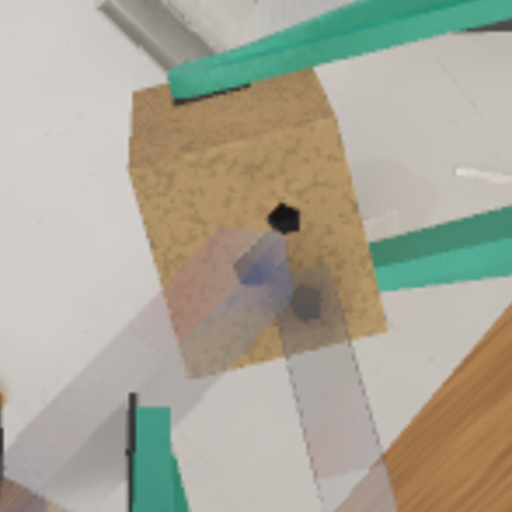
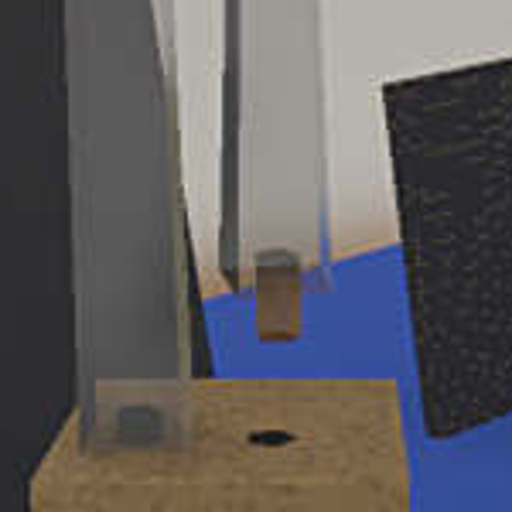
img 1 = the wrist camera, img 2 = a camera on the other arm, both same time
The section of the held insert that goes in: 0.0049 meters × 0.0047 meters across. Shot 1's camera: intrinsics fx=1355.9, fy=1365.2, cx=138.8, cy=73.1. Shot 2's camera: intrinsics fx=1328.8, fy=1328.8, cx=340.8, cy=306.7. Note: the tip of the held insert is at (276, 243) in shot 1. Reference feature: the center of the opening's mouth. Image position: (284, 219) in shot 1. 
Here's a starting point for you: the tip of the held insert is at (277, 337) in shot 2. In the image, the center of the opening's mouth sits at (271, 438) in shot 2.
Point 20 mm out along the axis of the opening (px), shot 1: (297, 268)
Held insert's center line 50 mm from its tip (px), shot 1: (93, 434)
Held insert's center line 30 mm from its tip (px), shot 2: (274, 82)
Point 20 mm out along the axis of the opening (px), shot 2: (268, 253)
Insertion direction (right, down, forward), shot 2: [0.00, 0.97, 0.25]
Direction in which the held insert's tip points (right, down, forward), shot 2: [0.03, 0.95, -0.31]
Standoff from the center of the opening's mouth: 10.5 mm
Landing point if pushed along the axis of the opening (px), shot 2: (279, 431)
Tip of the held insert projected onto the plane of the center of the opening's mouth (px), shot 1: (270, 218)
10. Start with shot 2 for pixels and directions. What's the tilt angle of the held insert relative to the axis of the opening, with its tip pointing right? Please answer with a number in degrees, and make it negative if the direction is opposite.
0
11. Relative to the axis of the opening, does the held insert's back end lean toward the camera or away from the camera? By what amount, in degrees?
Away, 32°
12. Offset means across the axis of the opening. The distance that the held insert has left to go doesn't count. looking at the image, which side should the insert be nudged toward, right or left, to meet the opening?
left
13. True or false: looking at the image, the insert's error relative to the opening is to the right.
True
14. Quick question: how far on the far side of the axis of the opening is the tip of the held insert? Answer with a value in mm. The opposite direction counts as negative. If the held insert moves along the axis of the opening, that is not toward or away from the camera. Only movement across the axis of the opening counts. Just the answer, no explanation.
+2.0
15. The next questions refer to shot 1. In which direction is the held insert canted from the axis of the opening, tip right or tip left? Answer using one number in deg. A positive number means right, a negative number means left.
+32
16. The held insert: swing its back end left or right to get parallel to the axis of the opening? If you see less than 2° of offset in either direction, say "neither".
Right
